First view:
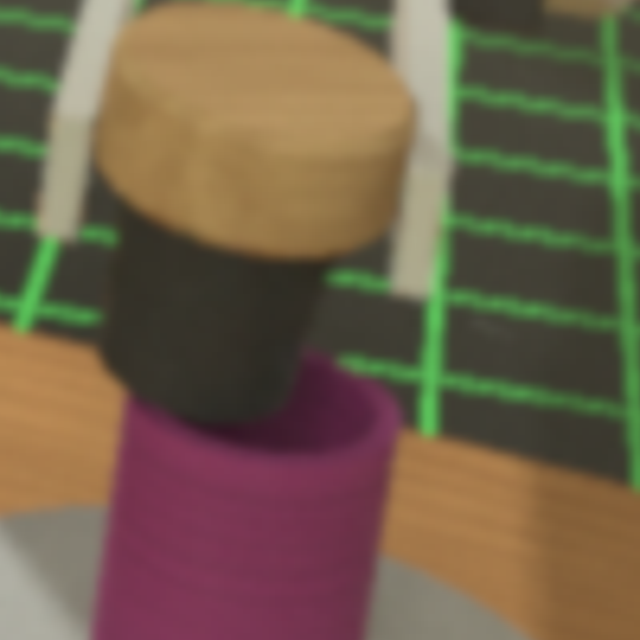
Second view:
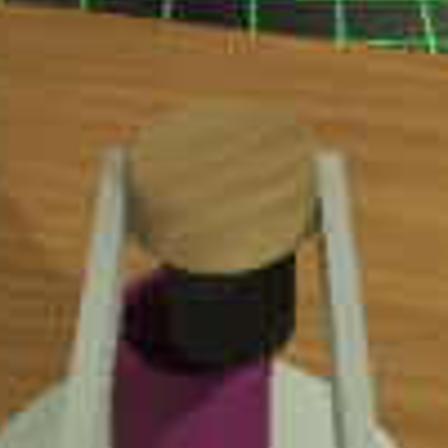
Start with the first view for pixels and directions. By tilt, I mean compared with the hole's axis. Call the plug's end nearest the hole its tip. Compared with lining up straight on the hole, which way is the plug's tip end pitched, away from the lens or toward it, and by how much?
Away from the lens, 4°
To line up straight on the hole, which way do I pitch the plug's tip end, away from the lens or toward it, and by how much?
Toward the lens, 4°
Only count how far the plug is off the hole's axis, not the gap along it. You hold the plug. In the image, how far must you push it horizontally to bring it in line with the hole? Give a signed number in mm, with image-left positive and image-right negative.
-5.7 mm
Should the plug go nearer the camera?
Yes
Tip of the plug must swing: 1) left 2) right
2
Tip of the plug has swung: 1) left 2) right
1
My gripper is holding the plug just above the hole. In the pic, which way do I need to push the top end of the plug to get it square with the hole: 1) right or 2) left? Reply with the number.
2
